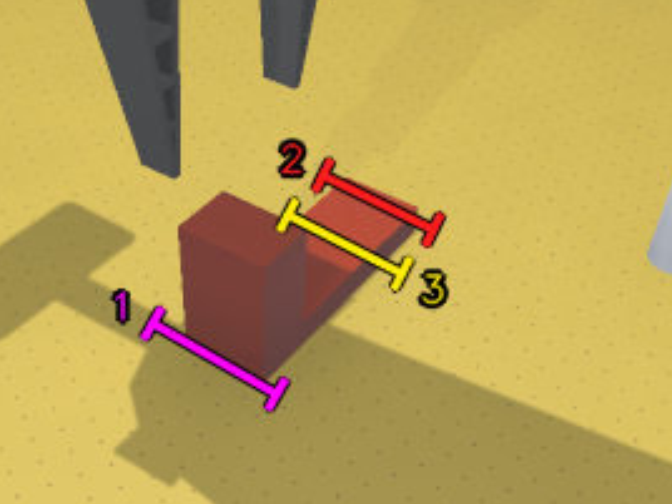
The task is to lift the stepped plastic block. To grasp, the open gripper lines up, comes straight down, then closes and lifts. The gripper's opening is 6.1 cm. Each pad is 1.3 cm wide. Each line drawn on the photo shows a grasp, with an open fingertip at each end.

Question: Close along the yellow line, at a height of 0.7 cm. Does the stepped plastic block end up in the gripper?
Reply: Yes
